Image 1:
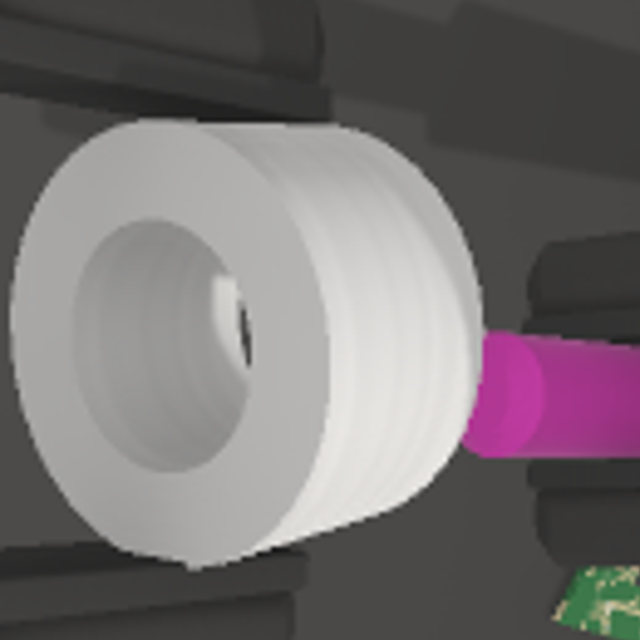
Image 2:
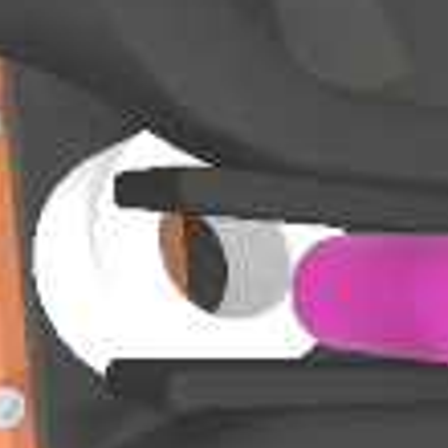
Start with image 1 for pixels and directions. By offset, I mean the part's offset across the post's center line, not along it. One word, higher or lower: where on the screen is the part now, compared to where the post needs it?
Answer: higher
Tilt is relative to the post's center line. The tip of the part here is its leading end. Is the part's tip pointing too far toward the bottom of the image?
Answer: No
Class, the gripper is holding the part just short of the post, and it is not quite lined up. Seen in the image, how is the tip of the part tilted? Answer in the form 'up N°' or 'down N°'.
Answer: up 9°
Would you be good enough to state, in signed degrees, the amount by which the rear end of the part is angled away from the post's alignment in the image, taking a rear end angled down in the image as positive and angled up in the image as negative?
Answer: +9°
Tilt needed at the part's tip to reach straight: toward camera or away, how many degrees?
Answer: Toward, 6°
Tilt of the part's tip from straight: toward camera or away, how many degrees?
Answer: Away, 6°
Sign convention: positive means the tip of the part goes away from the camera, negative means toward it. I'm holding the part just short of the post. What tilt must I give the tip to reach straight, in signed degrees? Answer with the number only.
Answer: -6
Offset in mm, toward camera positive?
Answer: 1 mm
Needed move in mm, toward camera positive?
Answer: -1 mm
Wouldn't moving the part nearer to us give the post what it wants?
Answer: No
